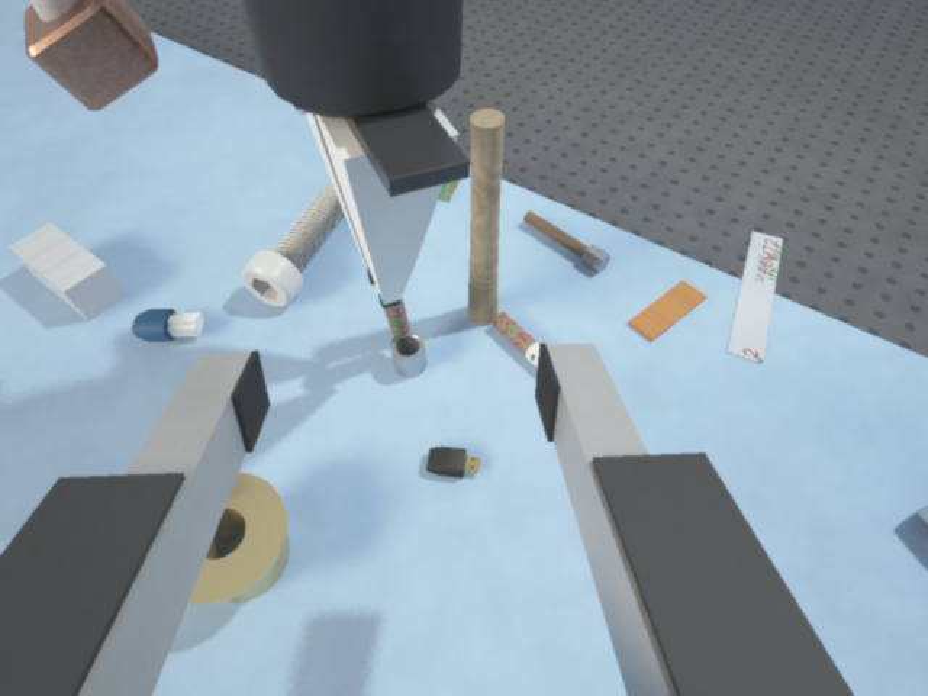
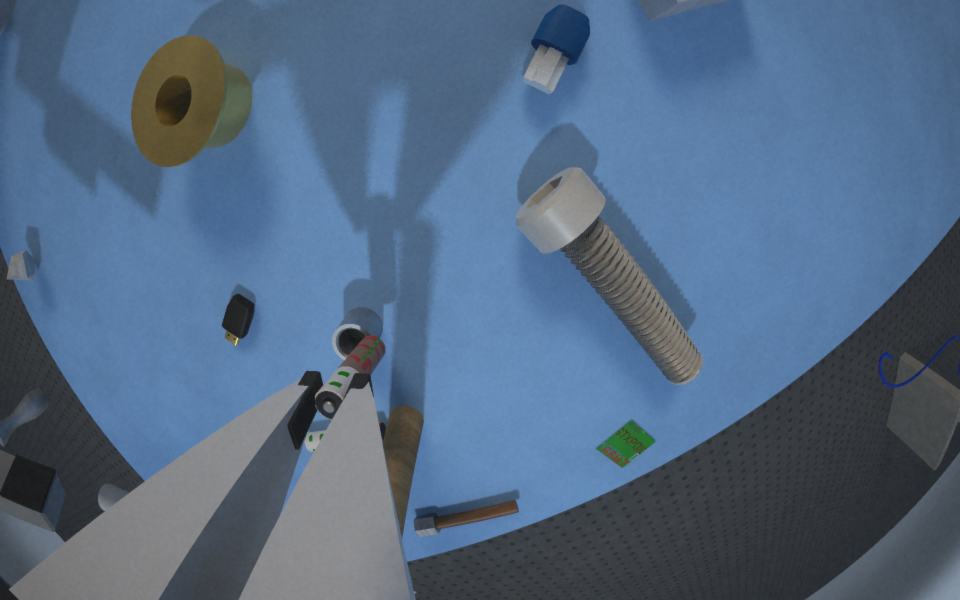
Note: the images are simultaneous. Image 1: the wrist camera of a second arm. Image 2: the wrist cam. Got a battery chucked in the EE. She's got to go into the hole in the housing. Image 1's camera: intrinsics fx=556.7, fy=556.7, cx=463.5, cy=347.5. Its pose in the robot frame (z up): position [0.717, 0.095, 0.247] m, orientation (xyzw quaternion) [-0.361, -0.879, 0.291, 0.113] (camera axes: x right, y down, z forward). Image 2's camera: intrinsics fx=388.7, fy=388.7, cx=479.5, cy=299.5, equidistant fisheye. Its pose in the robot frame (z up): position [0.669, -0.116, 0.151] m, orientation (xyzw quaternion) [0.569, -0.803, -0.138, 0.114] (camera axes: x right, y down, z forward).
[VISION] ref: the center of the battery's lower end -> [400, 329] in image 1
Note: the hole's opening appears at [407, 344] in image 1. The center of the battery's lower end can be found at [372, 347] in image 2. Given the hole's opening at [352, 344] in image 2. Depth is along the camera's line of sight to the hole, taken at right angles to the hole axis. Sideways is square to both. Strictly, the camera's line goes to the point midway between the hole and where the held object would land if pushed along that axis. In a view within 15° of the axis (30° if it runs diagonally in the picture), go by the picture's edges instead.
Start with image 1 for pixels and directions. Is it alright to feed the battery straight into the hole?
No. Tilt the battery's tail end 4 deg right and 5 deg away from the camera, pivoting on its tip. Move the battery 2.2 mm right and 8.7 mm toward the camera. Then push it straight in.
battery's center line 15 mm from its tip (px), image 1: [395, 312]
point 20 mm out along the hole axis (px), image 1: [403, 320]
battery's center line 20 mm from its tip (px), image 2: [356, 370]
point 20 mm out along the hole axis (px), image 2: [338, 369]
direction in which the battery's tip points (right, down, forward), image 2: [0.04, -0.27, 0.96]
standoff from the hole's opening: 2.8 mm
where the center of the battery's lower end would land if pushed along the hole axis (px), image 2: [374, 344]
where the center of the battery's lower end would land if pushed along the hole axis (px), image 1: [401, 332]
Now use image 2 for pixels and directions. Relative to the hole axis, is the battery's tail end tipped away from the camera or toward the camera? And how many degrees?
2 deg toward
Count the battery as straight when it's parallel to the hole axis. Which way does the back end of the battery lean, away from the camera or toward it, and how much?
Toward the camera, 2 degrees.
